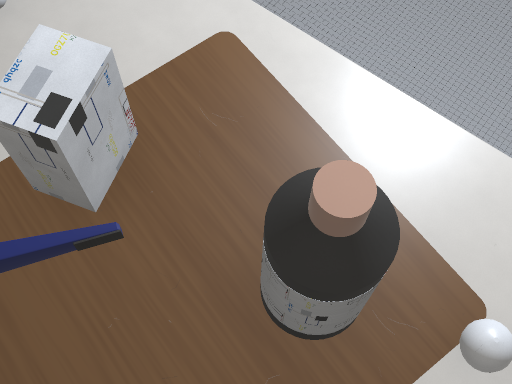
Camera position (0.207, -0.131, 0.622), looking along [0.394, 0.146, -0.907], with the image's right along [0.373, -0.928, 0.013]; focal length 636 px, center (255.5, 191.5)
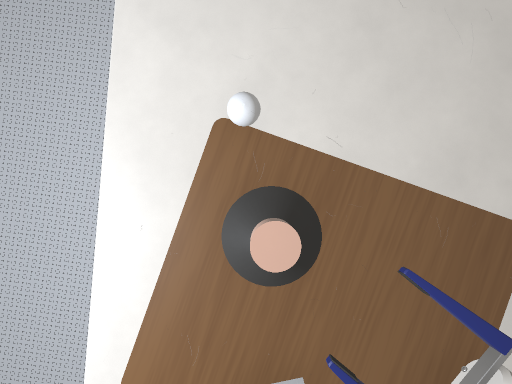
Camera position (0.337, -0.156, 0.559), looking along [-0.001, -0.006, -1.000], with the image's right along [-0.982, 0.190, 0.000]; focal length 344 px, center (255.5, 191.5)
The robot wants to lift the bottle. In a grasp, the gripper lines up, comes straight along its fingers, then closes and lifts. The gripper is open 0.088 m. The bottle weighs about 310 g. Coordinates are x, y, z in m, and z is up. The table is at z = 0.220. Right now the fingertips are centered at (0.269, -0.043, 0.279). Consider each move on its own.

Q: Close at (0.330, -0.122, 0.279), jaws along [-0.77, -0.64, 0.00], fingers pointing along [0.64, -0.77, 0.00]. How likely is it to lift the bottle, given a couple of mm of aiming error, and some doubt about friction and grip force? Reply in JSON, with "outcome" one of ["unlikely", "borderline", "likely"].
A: {"outcome": "likely"}

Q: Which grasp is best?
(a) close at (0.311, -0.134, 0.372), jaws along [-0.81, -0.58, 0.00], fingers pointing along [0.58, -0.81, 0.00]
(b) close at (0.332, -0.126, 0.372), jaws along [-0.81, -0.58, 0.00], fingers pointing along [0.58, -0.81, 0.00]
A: (b)
